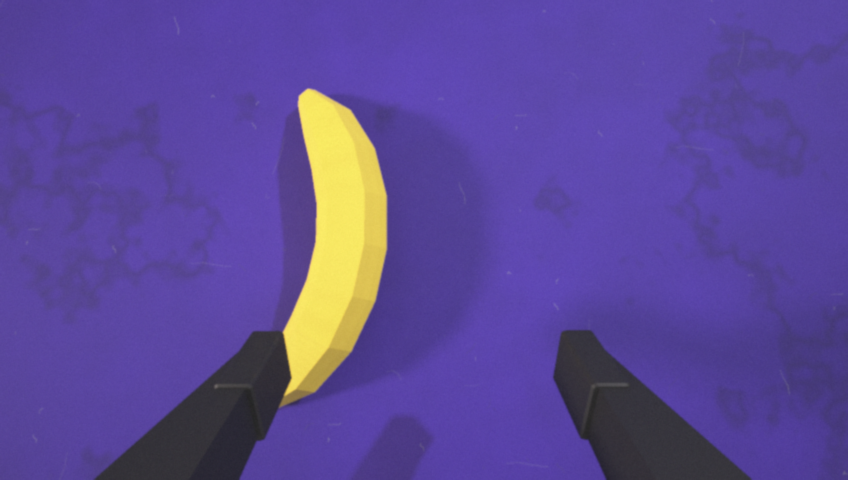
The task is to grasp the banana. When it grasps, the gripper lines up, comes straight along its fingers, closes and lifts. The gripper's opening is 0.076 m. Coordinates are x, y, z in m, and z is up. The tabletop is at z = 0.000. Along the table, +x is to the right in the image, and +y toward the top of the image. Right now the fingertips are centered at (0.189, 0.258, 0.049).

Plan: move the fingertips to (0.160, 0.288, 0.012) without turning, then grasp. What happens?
It's held firmly, and lifts cleanly.

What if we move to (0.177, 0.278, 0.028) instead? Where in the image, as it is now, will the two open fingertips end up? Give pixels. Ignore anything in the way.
(280, 286) and (498, 285)

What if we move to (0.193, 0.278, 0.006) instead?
(339, 285) and (524, 285)

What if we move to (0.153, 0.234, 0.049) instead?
(153, 446) and (429, 445)
